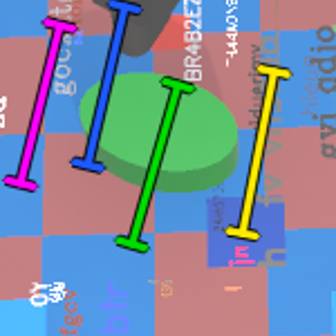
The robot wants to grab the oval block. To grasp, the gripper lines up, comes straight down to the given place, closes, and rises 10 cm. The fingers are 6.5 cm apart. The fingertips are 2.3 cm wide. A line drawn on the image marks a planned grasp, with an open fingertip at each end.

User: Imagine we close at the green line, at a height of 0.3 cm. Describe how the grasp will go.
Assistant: It's held firmly, and lifts cleanly.
